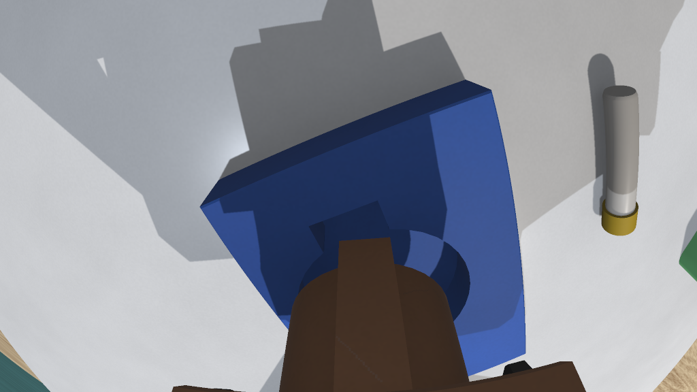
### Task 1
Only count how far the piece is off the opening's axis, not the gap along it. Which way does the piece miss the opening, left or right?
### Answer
left
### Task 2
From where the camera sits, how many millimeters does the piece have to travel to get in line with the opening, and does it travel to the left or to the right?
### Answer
4.0 mm, to the right
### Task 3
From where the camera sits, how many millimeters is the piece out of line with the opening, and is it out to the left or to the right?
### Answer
4.0 mm, to the left
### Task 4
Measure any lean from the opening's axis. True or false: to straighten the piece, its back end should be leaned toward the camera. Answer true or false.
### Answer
true
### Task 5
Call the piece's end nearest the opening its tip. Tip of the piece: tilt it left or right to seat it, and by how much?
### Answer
Left by 3°
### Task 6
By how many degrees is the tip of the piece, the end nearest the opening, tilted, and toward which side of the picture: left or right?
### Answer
3° to the right
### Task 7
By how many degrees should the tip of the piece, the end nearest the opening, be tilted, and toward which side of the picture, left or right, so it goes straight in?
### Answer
3° to the left
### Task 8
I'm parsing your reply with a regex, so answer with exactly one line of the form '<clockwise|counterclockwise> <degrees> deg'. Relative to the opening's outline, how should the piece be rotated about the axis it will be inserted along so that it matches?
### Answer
counterclockwise 17 deg
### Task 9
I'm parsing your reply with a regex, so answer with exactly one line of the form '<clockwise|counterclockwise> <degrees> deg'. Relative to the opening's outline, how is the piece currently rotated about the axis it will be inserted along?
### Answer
clockwise 17 deg
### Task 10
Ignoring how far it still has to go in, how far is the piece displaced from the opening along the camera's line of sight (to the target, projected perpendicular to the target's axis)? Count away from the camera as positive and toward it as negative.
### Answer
+1.2 mm
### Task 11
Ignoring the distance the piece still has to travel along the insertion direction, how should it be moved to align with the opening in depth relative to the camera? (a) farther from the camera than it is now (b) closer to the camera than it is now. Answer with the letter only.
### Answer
b
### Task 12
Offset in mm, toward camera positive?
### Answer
-1.2 mm
